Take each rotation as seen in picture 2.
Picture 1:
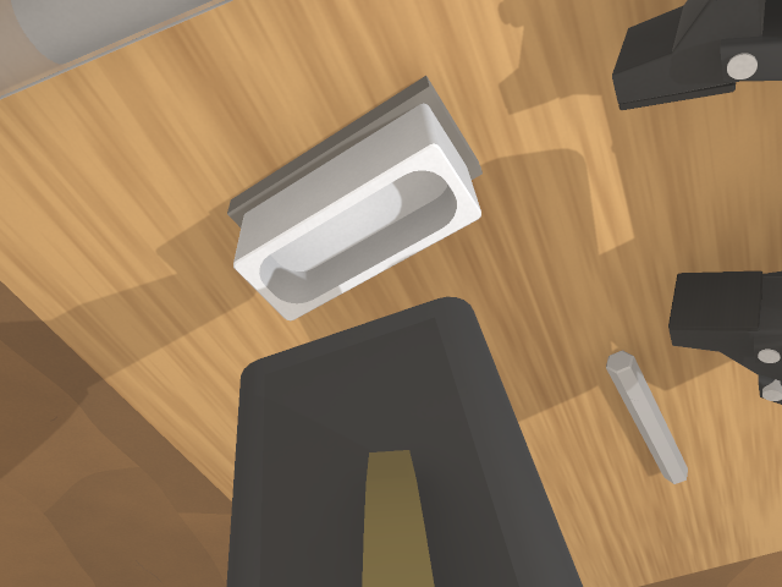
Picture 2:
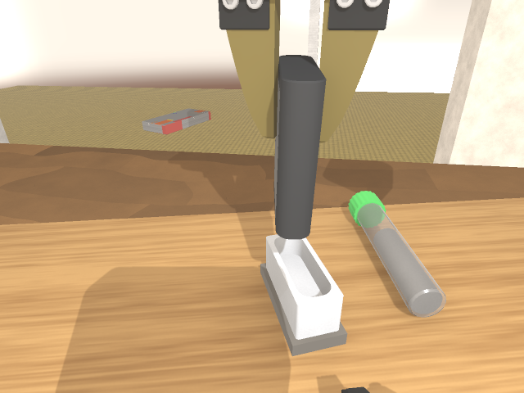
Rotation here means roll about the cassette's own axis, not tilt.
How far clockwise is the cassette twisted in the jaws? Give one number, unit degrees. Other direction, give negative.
-15.1
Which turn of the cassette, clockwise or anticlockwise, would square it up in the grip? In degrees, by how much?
clockwise, 15.1°
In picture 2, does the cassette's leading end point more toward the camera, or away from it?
away
